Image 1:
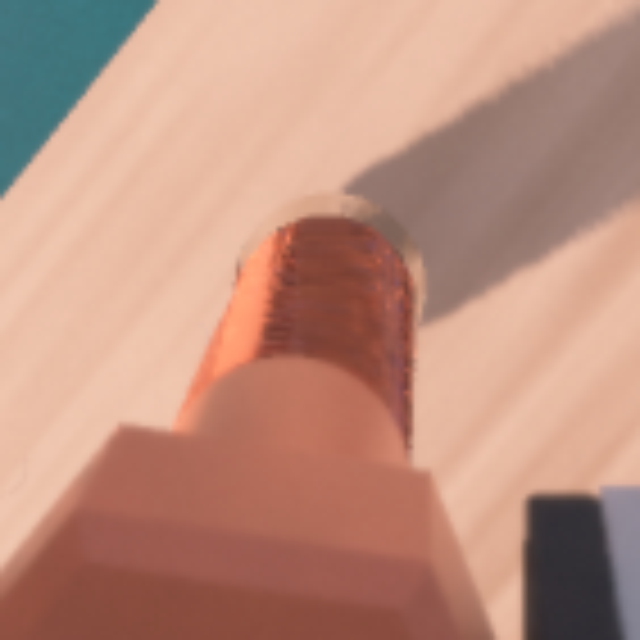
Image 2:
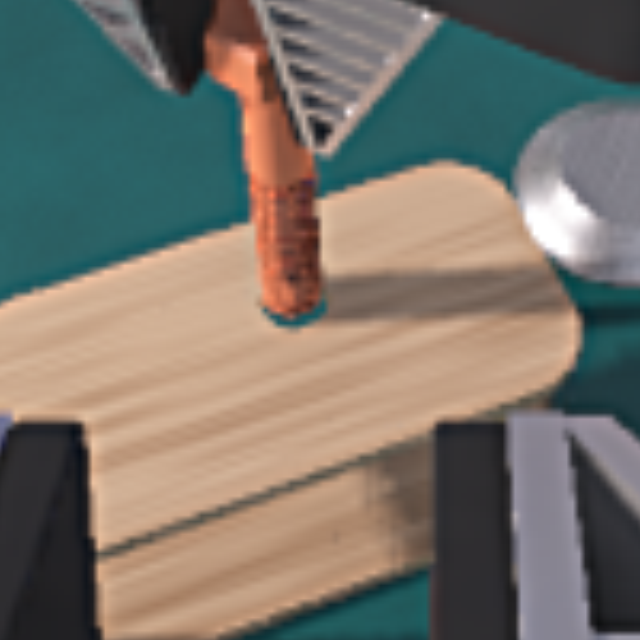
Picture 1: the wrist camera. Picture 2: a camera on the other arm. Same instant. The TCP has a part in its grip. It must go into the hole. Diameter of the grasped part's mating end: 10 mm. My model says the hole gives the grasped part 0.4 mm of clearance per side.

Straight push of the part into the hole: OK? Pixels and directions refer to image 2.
Yes. It's lined up and straight, so slide it straight in.
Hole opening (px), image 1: (330, 287)
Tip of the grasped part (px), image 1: (327, 299)
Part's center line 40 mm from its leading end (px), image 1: (275, 526)
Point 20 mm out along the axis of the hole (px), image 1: (310, 373)
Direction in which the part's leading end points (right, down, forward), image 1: [0.00, -0.16, 0.99]
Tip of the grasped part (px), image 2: (292, 292)
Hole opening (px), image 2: (294, 300)
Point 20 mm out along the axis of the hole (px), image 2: (287, 224)
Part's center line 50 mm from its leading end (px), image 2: (274, 85)
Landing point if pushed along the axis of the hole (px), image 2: (293, 301)
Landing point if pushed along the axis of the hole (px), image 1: (329, 290)
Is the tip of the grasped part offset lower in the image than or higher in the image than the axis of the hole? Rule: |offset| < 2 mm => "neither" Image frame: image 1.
neither
